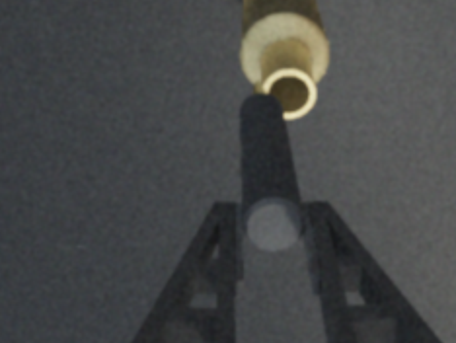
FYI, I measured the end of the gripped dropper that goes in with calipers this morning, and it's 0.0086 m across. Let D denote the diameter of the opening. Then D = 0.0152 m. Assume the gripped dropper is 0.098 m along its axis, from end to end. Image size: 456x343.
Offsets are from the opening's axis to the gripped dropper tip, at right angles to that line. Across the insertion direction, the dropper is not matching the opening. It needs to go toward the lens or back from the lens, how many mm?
Back from the lens, 5.8 mm.
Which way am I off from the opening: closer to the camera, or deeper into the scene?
Closer to the camera.
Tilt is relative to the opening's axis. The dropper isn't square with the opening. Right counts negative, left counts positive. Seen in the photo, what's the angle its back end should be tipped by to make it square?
2.4°
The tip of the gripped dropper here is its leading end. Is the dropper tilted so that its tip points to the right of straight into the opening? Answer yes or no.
no
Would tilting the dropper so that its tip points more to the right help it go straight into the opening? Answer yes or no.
yes
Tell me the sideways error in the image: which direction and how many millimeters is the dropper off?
Left, 10.6 mm
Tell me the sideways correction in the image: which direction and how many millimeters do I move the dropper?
Right, 10.6 mm
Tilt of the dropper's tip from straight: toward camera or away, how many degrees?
Away, 5.2°
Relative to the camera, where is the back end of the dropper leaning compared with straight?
Toward the camera
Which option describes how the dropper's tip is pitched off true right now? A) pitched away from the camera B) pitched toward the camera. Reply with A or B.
A
